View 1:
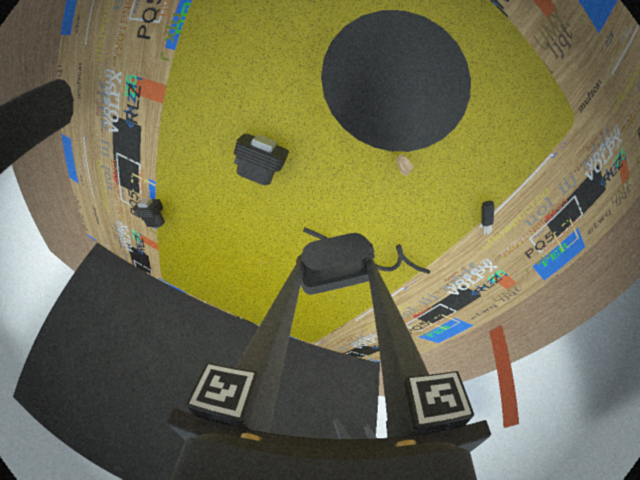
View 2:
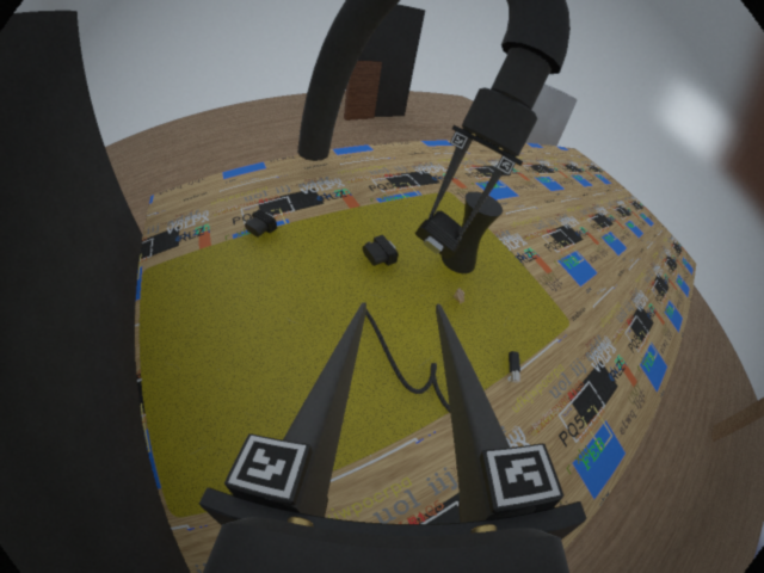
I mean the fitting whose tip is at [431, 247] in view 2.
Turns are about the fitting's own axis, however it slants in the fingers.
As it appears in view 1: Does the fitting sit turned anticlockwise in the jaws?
yes
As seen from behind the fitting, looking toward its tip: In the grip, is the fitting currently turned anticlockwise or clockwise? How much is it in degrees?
anticlockwise, 15.0°
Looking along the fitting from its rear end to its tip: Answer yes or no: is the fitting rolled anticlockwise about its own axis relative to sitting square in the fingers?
yes
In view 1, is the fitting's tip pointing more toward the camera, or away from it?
away
